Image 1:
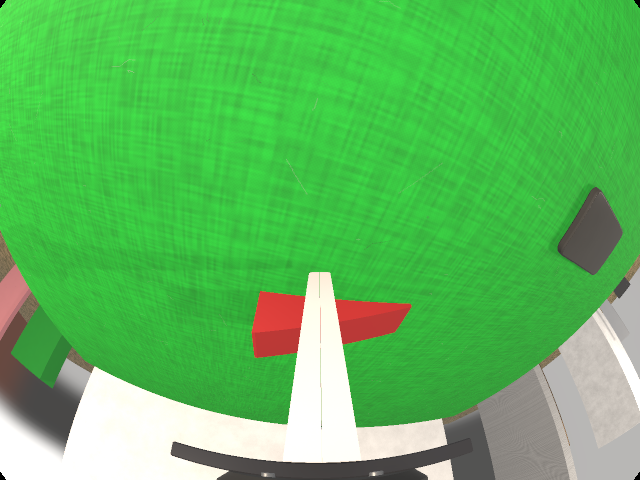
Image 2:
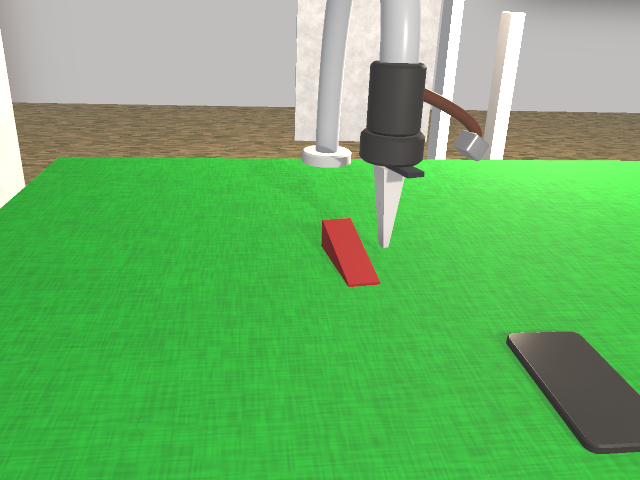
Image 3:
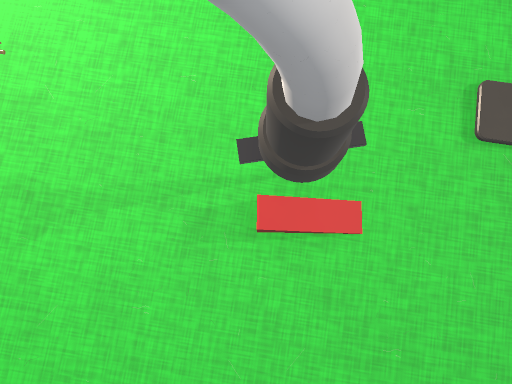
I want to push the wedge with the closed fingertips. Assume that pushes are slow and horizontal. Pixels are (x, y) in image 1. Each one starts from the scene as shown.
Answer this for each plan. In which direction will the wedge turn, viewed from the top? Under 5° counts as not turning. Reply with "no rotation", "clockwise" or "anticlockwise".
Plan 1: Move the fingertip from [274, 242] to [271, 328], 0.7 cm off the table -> anticlockwise
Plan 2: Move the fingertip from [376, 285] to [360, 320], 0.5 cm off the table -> clockwise
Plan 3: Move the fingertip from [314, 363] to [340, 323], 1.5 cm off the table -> anticlockwise
